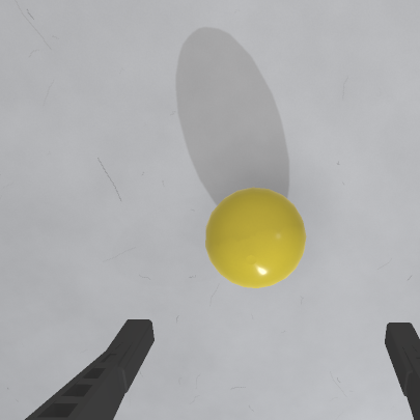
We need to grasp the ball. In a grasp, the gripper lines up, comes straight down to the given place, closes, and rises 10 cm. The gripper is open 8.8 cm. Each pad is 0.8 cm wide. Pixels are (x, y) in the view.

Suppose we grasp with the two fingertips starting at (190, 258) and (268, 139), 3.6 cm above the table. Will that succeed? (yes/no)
no
